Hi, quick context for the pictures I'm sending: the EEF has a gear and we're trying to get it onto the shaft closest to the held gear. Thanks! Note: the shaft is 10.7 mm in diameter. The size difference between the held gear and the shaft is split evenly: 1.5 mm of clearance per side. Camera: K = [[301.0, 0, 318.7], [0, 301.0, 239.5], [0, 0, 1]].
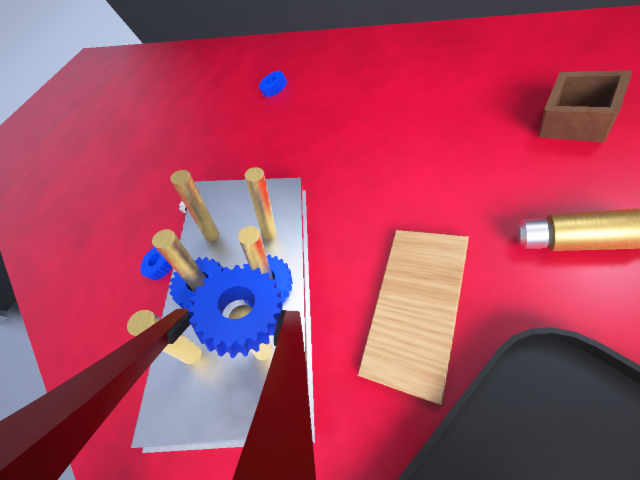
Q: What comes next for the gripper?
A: Tilt the gear's back end 5 degrees to the left and 8 degrees toward the bottom of the picture, pivoting on its leading end. Then push it straight on.
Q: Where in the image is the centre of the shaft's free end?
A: (241,317)
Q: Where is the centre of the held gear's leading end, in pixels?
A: (239,314)
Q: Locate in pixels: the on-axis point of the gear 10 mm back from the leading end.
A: (236,302)
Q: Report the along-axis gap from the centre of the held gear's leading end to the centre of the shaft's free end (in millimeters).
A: 3.8 mm
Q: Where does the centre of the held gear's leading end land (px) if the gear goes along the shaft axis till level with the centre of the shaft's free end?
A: (241,318)
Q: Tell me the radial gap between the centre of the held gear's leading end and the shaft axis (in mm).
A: 0.2 mm
